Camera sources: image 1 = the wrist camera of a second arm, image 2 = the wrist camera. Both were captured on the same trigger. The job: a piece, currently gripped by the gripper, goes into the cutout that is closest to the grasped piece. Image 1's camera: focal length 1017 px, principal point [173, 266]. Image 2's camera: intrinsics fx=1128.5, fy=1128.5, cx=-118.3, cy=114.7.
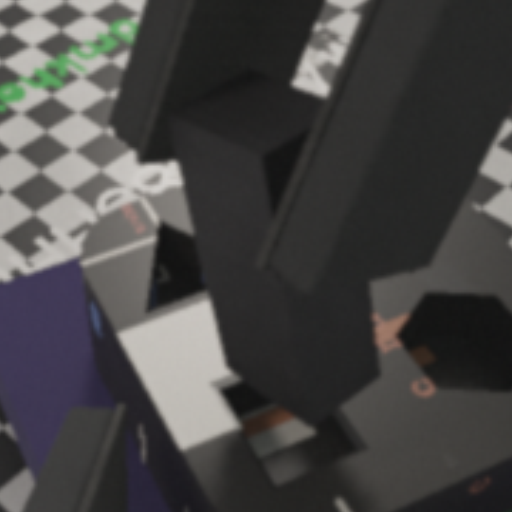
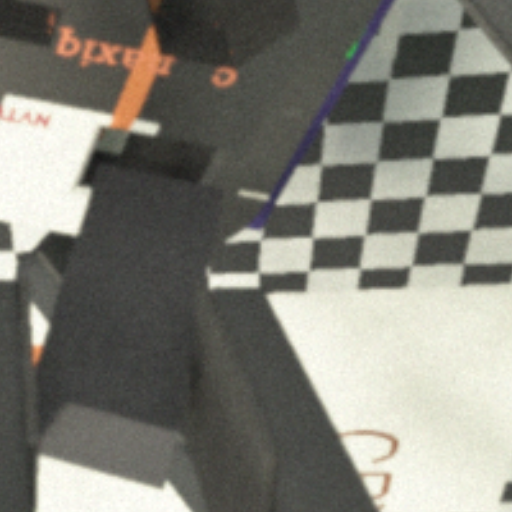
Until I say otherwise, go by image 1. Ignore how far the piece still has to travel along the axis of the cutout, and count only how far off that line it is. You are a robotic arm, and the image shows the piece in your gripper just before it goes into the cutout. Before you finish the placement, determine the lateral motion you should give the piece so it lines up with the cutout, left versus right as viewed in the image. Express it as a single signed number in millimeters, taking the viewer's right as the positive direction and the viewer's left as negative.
-1.4 mm
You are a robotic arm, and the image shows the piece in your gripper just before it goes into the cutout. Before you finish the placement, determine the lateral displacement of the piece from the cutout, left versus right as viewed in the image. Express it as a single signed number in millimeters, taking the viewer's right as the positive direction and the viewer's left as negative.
+1.4 mm
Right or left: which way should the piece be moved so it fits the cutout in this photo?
left
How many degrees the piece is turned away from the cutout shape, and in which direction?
12.9° counterclockwise
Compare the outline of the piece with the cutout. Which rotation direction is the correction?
Clockwise
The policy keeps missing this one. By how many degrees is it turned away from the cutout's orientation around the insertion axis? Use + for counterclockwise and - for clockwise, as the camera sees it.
12.9°
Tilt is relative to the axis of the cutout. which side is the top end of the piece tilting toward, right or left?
left
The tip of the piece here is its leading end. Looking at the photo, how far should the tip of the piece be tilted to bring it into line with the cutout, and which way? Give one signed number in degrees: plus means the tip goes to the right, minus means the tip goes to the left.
-12.1°
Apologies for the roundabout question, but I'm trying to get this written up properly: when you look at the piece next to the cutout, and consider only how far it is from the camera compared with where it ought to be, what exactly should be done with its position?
Move it closer to the camera
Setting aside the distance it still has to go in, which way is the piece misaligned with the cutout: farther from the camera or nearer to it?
Farther
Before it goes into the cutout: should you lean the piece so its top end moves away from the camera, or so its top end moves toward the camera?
toward
